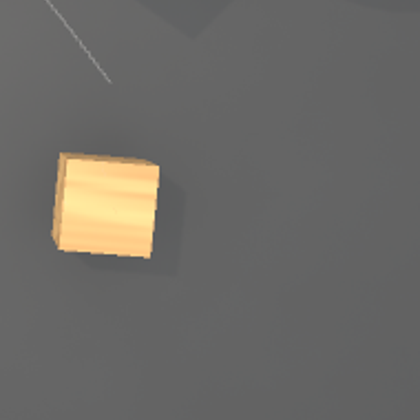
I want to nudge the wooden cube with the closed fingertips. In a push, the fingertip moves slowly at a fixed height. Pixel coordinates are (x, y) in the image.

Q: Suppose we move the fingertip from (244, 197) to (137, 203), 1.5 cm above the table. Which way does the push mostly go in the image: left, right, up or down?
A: left

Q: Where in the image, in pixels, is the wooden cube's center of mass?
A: (103, 202)

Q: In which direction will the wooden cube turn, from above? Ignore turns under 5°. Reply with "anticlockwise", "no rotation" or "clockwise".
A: no rotation
